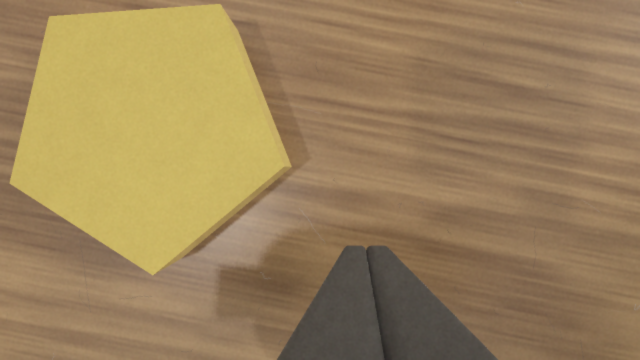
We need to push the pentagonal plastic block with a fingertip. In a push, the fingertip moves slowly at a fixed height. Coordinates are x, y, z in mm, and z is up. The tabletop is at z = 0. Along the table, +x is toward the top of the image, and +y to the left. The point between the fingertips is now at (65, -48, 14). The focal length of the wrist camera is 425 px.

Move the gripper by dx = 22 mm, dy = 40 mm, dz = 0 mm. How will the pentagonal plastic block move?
It slides along with almost no turn.
